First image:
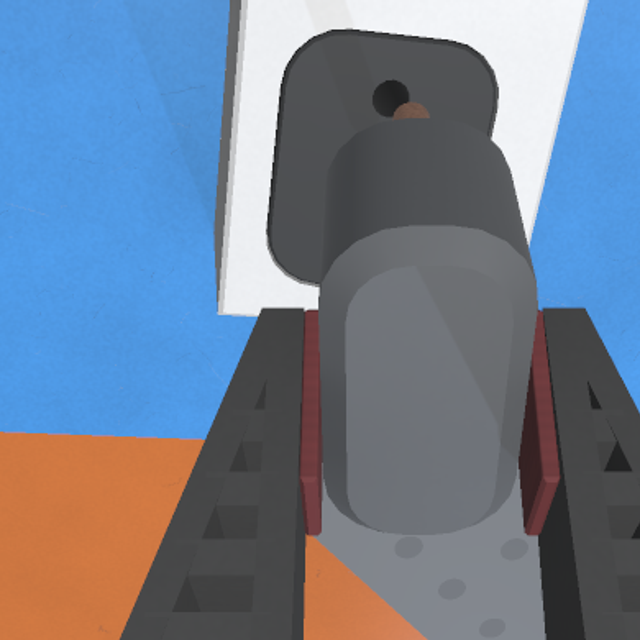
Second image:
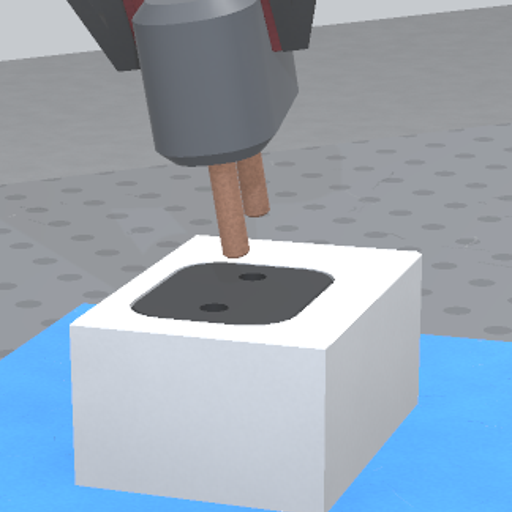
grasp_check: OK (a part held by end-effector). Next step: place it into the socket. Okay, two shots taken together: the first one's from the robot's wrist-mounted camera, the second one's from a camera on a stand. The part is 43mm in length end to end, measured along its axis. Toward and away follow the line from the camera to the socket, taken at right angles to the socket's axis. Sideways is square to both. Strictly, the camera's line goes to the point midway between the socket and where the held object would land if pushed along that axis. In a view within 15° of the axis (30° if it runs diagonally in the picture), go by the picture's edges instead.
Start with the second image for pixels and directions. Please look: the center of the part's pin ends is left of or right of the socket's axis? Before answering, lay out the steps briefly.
Tip at [247, 233], socket at [233, 292]
Gap along the axis ≈ 9.7 mm
Pushed straight in, it lands at [247, 290]
Its miss has a component of 13.9 px right
Scale that way ≈ 6.08 px/mm
Offset = 13.9 / 6.08 = 2.3 mm
So: right
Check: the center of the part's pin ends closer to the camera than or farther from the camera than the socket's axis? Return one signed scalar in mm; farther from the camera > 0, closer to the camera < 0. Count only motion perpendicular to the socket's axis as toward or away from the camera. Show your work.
The second image: tip at [247, 233], socket at [233, 292]
The first image: tip at [408, 190], socket at [379, 170]
Let g be the gap along the axis, d the offset away from the second image's camera, and s the offset to the right in the second image
s ≈ 2.3 mm
In the second image it looks 9.5 mm out along the axis: 0.96 g + 0.28 d = 9.5
In the first image it looks 3.6 mm out along the axis: 0.39 g - 0.91 d + 0.16 s = 3.6
Solving: g = 9.7 mm, d = 0.6 mm
So: 0.6
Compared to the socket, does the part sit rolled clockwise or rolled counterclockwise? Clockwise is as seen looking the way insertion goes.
counterclockwise
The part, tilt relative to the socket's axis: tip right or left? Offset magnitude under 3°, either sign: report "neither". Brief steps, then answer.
Tip at [247, 233]
30 mm back along its center line: [218, 55]
If it were straight, that would be at [246, 50]
The difference has a component of 28.5 px left
At about 6.35 px/mm, that's 28.5 / 6.35 = 4.5 mm
Its tail end leans asin(4.5 / 30) = 9° that way, so its tip points right
So: right
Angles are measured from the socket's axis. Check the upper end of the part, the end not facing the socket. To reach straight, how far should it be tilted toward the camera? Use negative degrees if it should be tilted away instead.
-4°
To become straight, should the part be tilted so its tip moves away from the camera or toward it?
It should be tilted so its tip moves toward the camera.
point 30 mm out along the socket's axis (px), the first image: [420, 273]
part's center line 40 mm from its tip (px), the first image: [423, 395]
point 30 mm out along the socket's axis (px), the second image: [232, 111]
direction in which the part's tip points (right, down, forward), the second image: [0.19, 0.89, 0.41]
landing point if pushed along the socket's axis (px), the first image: [396, 162]
